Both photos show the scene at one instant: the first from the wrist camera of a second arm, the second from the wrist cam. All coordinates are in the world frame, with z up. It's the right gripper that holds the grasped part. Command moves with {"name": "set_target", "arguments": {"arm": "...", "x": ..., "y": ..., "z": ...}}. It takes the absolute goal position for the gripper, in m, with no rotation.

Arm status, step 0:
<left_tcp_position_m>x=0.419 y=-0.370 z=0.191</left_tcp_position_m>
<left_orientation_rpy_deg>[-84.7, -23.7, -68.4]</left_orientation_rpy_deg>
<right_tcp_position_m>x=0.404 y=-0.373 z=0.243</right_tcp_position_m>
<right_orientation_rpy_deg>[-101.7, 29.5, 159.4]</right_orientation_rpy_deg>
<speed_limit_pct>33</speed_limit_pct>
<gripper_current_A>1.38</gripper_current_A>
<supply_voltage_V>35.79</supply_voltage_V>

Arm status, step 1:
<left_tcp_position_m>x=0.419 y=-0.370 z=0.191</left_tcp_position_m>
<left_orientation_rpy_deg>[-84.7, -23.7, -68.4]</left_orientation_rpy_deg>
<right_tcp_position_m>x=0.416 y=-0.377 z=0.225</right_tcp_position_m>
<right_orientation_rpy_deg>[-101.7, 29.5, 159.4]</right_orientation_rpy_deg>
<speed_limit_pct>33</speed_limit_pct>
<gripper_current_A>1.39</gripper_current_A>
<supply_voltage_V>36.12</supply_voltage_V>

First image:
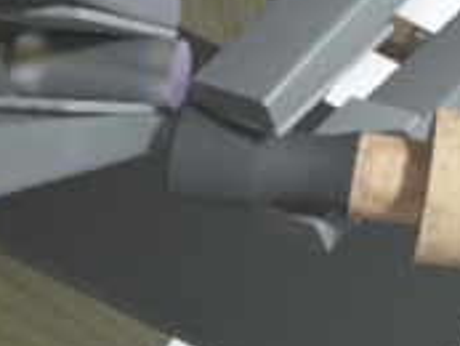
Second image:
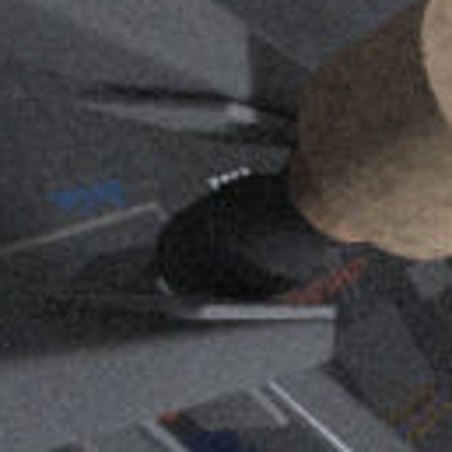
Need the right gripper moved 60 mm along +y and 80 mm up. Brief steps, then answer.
Now at x=0.416 y=-0.377 z=0.225
Move by x=0.000 y=0.060 z=0.080
x: 0.416 + 0.000 = 0.416
y: -0.377 + 0.060 = -0.317
z: 0.225 + 0.080 = 0.305
Answer: {"name": "set_target", "arguments": {"arm": "right", "x": 0.416, "y": -0.317, "z": 0.305}}
